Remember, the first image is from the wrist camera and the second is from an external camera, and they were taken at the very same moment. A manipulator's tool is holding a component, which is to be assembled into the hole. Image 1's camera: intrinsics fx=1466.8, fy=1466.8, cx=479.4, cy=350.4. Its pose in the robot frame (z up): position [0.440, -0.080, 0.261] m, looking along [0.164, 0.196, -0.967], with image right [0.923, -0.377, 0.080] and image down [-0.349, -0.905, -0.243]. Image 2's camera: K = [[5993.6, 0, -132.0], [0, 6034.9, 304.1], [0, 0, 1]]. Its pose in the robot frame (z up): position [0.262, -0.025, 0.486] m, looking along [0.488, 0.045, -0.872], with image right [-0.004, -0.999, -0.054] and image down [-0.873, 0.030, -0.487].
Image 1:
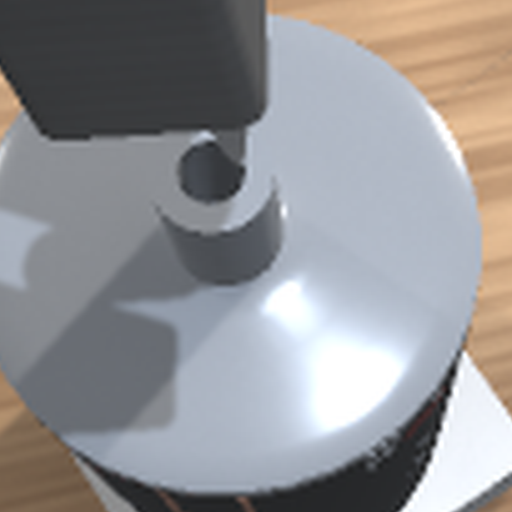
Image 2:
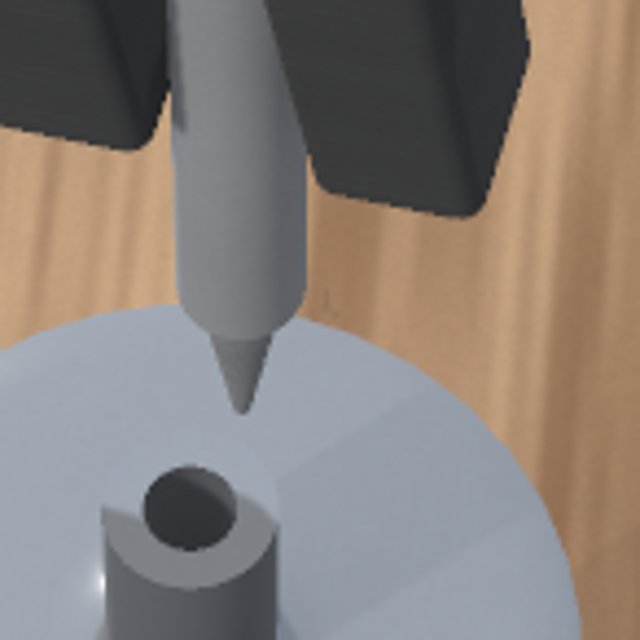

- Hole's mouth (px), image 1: (211, 172)
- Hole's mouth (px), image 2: (190, 508)
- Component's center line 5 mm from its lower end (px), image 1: (231, 136)
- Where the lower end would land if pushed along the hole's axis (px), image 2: (242, 477)
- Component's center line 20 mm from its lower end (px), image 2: (240, 260)
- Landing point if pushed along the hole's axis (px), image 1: (246, 198)
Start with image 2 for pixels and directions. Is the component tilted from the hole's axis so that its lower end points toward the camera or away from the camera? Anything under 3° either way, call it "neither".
neither
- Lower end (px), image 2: (242, 406)
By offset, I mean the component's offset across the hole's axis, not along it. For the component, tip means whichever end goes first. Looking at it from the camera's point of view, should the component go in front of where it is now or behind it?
front
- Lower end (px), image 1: (238, 158)
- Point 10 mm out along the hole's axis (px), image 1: (199, 130)
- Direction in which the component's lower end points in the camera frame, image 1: [-0.06, 0.24, 0.97]
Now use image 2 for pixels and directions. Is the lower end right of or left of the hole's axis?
Right
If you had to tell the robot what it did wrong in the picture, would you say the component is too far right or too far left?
I'd say it's too far right.
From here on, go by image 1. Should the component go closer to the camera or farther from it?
Farther
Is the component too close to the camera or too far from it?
Too close
